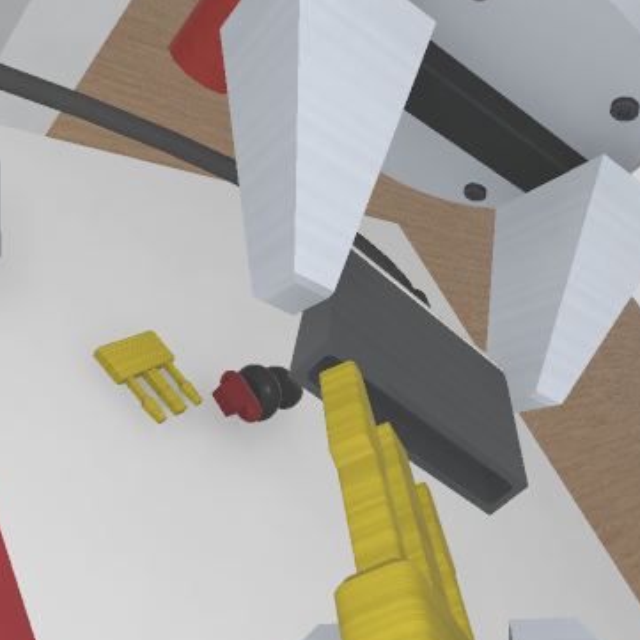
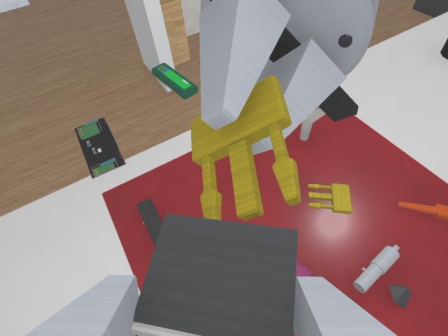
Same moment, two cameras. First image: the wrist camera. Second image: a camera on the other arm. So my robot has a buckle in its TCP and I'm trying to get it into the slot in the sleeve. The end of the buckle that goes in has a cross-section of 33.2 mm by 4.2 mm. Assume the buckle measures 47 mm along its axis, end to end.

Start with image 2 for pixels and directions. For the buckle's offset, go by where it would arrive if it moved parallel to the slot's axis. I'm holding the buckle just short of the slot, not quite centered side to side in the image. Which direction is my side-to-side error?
Rightward.
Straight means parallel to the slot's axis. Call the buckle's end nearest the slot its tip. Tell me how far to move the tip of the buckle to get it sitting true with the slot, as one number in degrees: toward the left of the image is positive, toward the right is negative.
16°
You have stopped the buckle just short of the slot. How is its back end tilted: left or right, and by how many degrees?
Left, 16°
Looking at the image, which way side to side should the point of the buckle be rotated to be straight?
Left
